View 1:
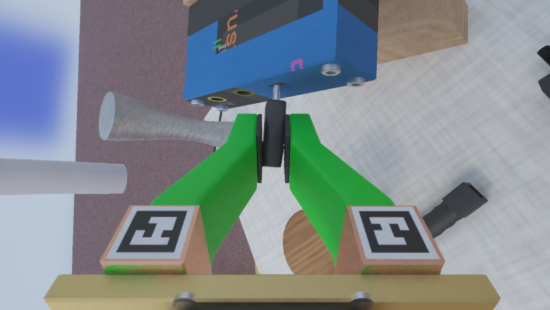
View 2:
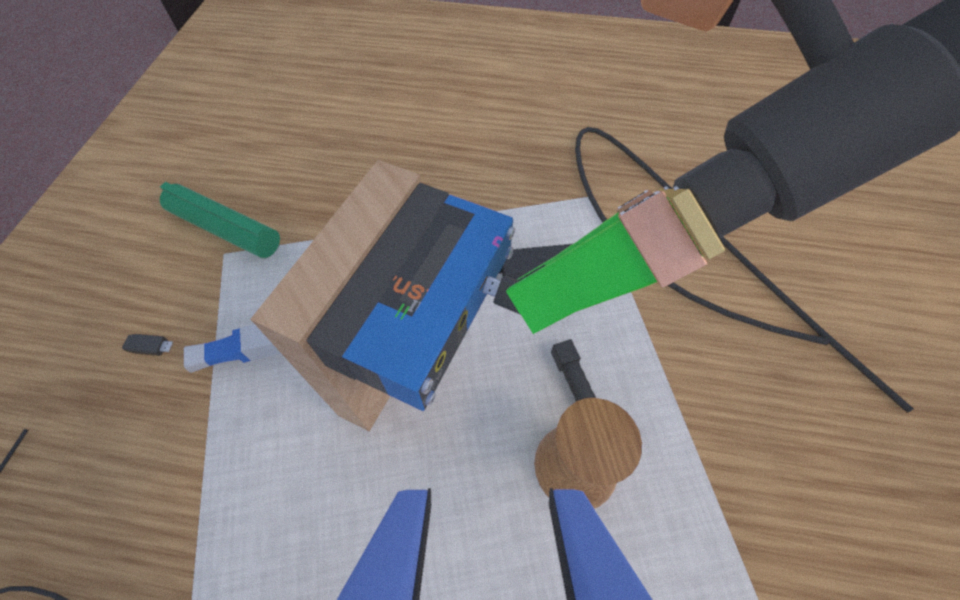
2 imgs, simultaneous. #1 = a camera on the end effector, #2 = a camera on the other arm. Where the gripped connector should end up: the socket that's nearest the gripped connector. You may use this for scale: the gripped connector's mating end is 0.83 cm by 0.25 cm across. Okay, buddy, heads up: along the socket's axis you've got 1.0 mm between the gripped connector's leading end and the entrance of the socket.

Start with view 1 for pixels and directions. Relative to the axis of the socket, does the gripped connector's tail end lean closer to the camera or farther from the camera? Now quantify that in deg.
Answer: 0°
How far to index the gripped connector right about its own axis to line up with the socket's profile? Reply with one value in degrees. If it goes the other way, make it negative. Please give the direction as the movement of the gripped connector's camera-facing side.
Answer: 39
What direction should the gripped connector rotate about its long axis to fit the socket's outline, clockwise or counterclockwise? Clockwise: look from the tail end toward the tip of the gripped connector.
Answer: clockwise
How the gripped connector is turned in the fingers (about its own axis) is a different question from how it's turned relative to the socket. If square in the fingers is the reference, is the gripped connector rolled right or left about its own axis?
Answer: right
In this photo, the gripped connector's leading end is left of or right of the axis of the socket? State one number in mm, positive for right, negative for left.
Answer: 0.0
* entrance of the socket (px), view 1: (276, 84)
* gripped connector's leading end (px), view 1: (276, 87)
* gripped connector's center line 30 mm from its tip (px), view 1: (272, 158)
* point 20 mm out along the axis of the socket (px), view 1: (274, 132)
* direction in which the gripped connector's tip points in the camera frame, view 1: [0.06, -1.00, 0.07]
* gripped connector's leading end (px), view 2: (485, 284)
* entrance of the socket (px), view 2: (483, 283)
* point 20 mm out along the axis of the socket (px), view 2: (522, 299)
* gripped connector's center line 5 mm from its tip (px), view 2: (495, 287)
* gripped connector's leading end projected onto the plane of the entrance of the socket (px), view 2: (483, 283)
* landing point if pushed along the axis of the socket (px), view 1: (276, 84)
